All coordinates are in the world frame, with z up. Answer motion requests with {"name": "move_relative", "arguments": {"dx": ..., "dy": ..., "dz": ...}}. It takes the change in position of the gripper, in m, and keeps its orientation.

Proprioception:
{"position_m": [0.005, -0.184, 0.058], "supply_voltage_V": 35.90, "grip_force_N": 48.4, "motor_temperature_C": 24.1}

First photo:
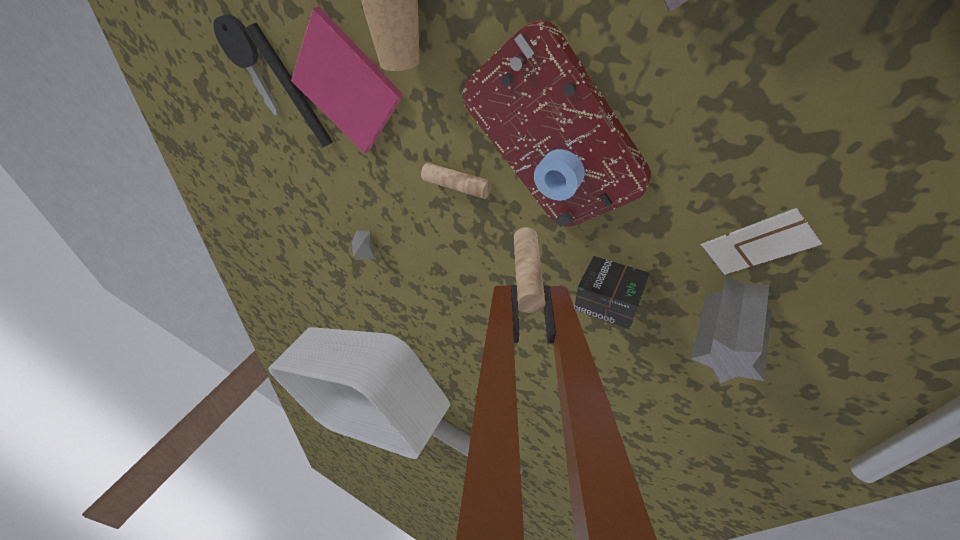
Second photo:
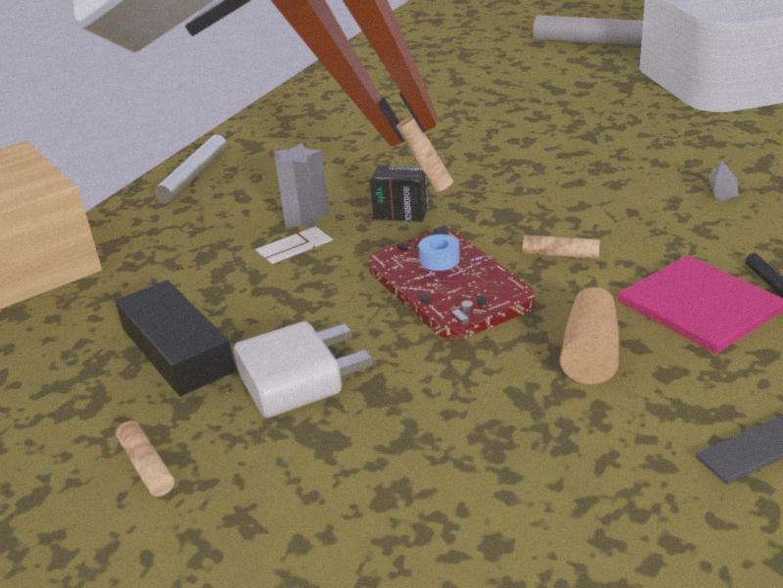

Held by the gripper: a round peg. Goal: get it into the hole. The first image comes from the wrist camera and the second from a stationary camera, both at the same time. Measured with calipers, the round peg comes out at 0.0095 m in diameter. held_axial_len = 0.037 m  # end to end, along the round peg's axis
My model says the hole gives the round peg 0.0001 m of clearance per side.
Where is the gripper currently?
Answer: [0.005, -0.184, 0.058]
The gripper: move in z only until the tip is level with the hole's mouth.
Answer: {"name": "move_relative", "arguments": {"dx": 0.000, "dy": 0.000, "dz": -0.026}}
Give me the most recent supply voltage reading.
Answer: 35.90 V
